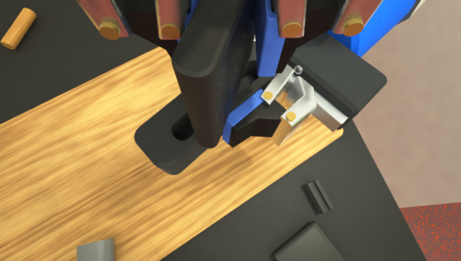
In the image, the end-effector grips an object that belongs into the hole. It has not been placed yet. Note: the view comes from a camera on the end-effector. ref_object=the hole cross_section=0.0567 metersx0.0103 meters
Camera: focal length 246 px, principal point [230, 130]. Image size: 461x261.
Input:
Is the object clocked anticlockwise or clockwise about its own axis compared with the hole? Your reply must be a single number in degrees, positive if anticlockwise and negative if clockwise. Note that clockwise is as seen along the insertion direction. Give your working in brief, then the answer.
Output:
Across its leading end, its midline runs from [218, 90] to [234, 95]
Matched to the hole, that would run from [220, 87] to [232, 98]
So it's rolled about 28° anticlockwise
=> 28

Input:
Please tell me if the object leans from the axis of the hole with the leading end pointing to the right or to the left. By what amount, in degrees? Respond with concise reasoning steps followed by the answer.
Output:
Leading end at [226, 93]
50 mm back along its center line: [228, 6]
If it were straight, that would be at [218, 6]
The difference has a component of 10.0 px to the right
At about 3.63 px/mm, that's 10.0 / 3.63 = 2.8 mm
Its rear end leans asin(2.8 / 50) = 3° that way, so its leading end points to the left
=> Left, 3°

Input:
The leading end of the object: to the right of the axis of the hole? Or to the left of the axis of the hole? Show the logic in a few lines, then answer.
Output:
Leading end at [226, 93], hole at [219, 98]
Gap along the axis ≈ 5.0 mm
Pushed straight in, it lands at [226, 98]
Its miss has a component of 7.1 px to the right
Scale that way ≈ 2.06 px/mm
Offset = 7.1 / 2.06 = 3.4 mm
=> Right

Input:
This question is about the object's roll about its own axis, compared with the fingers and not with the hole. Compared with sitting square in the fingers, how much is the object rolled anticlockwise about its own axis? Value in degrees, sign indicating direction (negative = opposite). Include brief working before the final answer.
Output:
Across its leading end, its midline runs from [218, 90] to [234, 95]
Square in the fingers, that would run from [217, 93] to [234, 93]
So it's rolled about 19° clockwise
=> -19

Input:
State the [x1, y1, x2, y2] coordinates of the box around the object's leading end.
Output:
[199, 47, 249, 146]

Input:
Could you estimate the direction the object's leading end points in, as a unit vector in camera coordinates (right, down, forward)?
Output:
[-0.03, 0.34, 0.94]

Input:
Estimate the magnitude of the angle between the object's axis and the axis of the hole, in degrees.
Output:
3°
